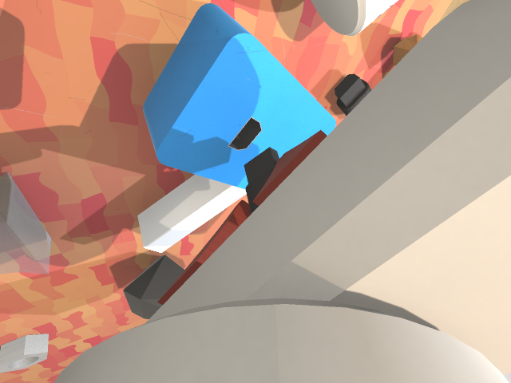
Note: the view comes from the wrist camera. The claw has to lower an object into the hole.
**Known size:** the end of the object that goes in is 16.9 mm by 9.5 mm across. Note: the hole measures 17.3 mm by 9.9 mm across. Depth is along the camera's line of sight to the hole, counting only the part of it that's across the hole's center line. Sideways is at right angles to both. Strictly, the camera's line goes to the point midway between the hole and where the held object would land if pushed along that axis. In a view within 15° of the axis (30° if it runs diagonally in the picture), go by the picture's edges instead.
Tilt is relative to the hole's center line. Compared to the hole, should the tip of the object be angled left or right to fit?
Left.
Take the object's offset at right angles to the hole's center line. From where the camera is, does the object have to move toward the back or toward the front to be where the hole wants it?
front
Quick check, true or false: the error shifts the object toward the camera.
False
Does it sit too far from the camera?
Yes.
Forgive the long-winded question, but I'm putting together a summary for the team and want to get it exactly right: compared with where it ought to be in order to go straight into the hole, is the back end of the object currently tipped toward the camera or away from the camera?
Away
